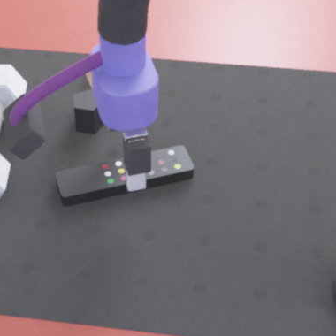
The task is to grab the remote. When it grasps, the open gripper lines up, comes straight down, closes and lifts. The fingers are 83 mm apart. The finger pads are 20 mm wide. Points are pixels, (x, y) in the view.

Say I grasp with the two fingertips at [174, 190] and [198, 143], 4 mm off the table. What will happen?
It slips out as the fingers close.
